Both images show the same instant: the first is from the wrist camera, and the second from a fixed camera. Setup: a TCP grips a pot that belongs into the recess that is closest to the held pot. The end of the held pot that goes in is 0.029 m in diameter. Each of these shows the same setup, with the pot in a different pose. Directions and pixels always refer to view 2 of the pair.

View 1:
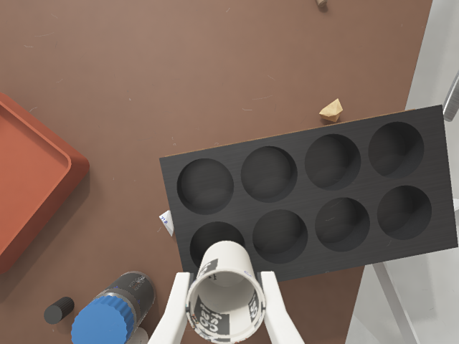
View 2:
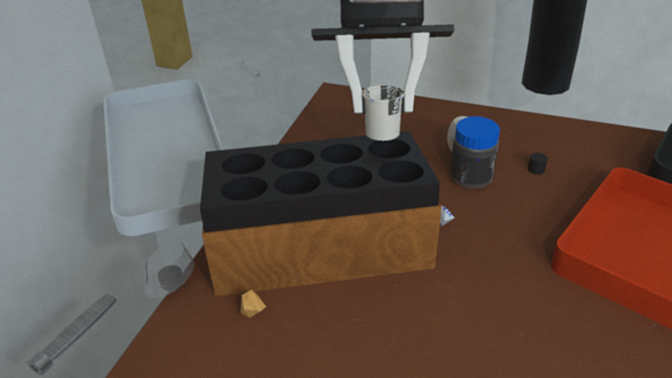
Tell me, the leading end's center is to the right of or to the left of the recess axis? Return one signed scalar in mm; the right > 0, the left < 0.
-6
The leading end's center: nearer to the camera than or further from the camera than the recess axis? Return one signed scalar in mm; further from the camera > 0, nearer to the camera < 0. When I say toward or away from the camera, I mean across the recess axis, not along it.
4
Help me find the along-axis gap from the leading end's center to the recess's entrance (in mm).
13

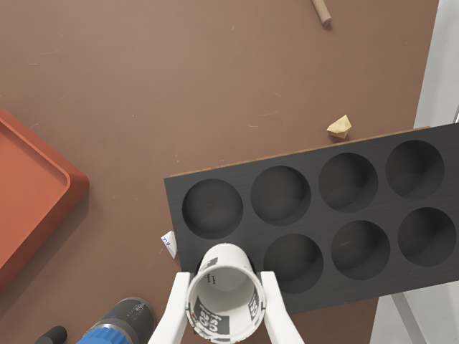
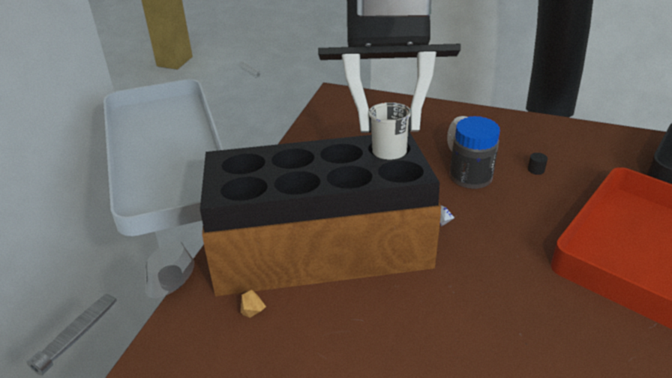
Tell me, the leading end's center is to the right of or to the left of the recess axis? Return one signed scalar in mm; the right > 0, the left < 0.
0
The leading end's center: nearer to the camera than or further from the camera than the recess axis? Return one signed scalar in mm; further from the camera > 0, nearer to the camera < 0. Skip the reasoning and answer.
-6
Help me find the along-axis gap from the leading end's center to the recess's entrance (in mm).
1

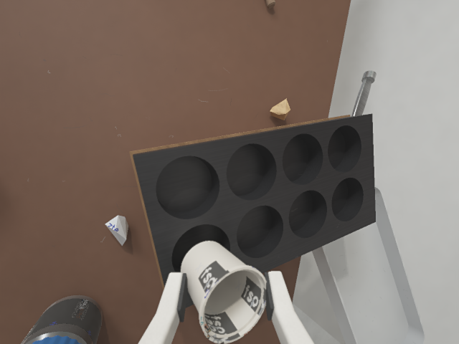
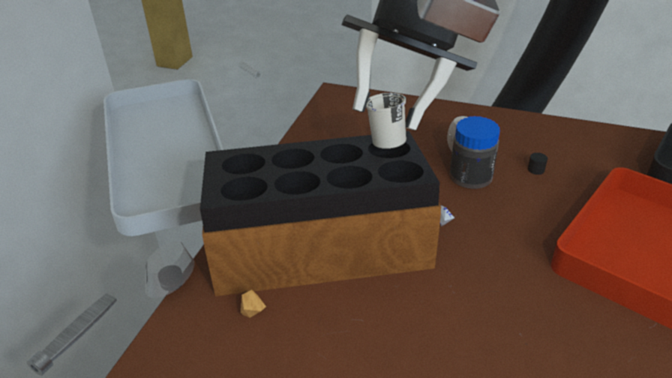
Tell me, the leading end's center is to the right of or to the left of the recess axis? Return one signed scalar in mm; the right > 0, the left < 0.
0
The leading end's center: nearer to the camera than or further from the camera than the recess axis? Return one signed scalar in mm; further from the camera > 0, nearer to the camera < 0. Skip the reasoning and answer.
4
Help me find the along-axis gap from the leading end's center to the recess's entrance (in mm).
5

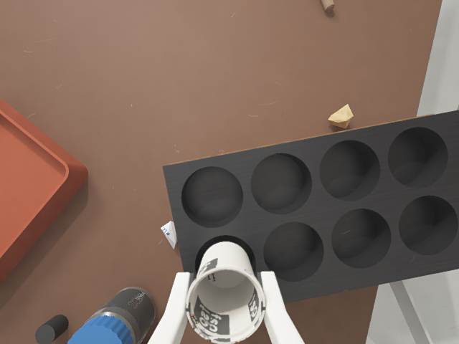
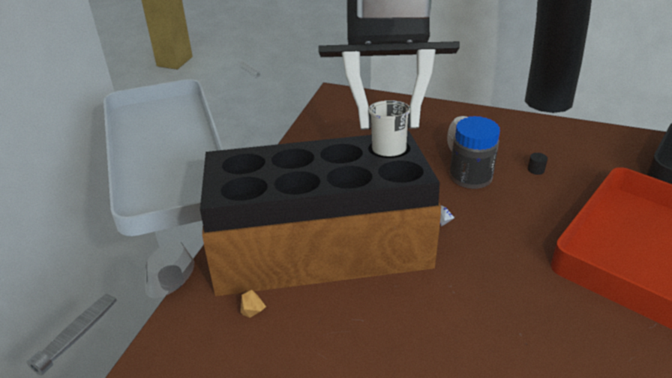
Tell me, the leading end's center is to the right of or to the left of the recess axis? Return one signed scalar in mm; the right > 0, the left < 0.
0
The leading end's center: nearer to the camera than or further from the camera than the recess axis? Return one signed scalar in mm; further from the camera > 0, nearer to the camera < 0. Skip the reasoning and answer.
0
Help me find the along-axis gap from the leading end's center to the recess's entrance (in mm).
0

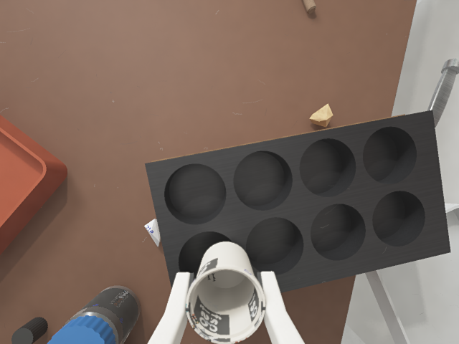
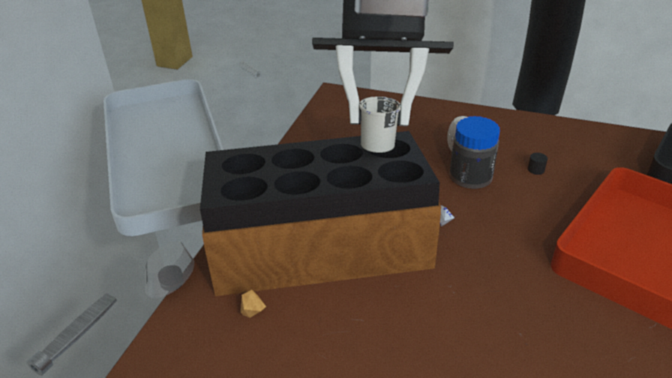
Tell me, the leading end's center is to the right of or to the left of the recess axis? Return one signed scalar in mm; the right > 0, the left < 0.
-10
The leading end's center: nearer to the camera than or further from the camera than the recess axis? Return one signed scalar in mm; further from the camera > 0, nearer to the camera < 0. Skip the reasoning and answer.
1
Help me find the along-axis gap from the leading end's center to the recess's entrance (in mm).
3
